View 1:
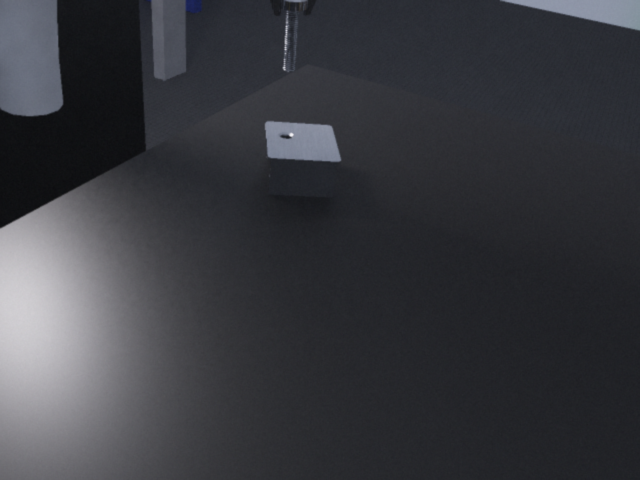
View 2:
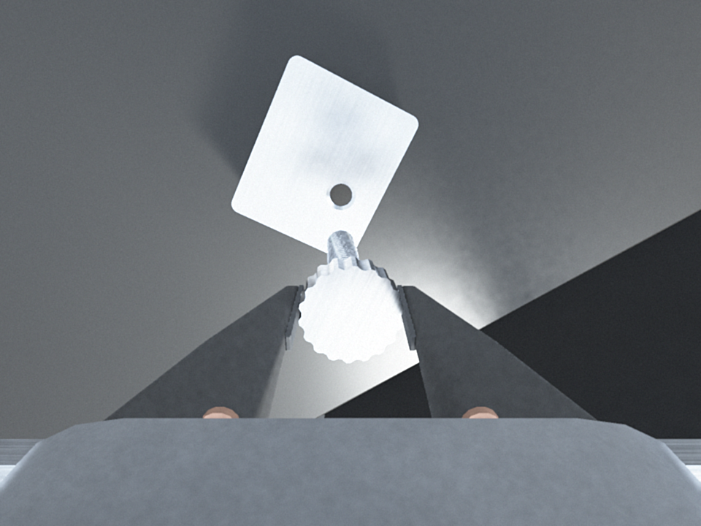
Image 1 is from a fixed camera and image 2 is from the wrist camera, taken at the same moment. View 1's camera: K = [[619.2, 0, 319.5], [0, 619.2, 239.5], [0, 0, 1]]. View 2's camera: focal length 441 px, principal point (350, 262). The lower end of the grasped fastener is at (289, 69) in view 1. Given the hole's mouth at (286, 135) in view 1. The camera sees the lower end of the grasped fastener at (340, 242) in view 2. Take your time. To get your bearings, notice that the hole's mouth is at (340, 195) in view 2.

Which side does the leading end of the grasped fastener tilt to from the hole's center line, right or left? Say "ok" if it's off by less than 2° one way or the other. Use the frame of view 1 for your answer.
ok
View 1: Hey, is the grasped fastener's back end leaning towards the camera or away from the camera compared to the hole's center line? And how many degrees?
towards, 2°
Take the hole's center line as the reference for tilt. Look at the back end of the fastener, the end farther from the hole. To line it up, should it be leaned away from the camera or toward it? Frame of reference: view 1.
Away
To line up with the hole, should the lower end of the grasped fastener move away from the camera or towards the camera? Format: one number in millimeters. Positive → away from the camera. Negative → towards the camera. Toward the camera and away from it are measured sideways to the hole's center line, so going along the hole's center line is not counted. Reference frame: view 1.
-5.9
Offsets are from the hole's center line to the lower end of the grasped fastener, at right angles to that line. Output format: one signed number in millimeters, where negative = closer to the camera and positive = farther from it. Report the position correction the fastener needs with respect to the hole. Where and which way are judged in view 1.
-5.9
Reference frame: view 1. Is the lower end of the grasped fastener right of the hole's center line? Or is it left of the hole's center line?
left
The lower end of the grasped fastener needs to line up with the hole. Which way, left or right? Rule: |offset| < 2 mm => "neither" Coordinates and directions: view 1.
right
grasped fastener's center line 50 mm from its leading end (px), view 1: (291, 21)
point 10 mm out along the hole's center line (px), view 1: (286, 127)
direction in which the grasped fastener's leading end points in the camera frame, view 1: [-0.09, 0.81, 0.58]
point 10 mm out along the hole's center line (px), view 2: (341, 198)
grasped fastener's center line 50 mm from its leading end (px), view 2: (347, 285)
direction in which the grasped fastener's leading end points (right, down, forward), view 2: [-0.06, -0.32, 0.95]
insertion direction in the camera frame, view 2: [-0.02, -0.33, 0.94]
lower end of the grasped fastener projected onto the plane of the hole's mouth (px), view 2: (340, 206)
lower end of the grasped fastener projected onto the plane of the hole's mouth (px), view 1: (283, 132)
